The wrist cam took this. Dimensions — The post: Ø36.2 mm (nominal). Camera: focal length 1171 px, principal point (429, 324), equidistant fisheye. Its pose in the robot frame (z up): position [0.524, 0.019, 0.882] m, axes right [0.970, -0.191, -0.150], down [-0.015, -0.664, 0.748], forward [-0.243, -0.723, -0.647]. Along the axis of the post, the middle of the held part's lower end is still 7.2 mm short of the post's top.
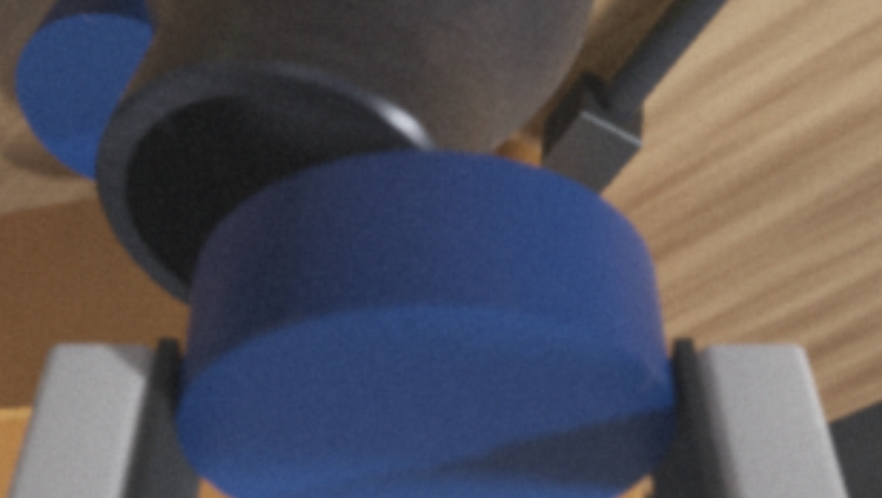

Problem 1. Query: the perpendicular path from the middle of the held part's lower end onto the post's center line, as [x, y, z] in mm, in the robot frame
[-14.6, 3.7, 0.0]
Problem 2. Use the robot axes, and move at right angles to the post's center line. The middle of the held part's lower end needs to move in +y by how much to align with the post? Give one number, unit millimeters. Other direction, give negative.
3.7
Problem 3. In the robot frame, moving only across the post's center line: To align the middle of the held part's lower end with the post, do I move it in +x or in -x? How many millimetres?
-x, 14.6 mm
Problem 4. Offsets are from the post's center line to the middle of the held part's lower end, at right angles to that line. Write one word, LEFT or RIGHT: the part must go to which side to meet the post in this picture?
LEFT
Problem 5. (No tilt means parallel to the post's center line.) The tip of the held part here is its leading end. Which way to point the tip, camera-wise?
Away from the camera.
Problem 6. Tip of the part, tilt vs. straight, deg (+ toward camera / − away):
5°
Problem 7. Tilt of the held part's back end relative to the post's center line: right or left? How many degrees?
right, 11°
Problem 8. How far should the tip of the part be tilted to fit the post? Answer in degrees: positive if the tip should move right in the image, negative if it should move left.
+11°
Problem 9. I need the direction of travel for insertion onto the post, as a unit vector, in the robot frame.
[0.00, 0.00, -1.00]
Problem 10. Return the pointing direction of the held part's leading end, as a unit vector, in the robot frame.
[-0.13, 0.15, -0.98]
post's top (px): (275, 221)
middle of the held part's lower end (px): (424, 302)
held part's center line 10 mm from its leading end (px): (425, 402)
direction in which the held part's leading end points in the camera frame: [-0.01, -0.83, 0.55]
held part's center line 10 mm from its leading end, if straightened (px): (406, 393)
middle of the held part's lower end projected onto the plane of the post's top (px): (436, 244)
